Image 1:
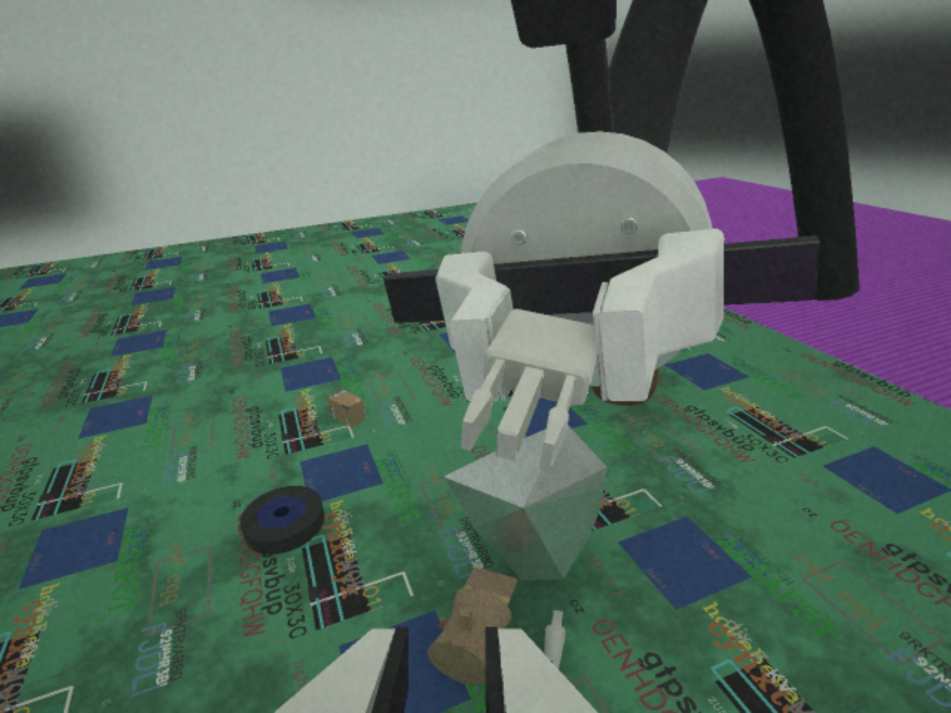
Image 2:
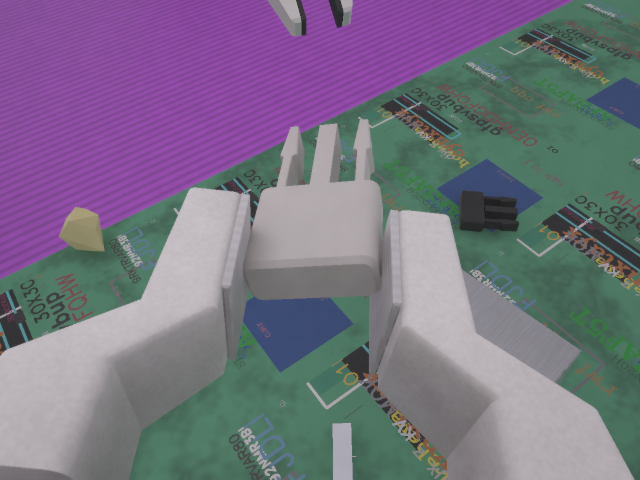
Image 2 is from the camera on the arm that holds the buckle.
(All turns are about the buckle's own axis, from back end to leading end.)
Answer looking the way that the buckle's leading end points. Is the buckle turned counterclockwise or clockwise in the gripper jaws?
Counterclockwise
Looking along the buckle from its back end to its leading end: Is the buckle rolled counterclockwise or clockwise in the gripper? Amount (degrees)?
Counterclockwise, 16°
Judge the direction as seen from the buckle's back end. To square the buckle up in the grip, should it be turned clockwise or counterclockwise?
Clockwise
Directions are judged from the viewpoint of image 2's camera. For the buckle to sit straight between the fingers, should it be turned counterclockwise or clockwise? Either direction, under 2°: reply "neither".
Clockwise
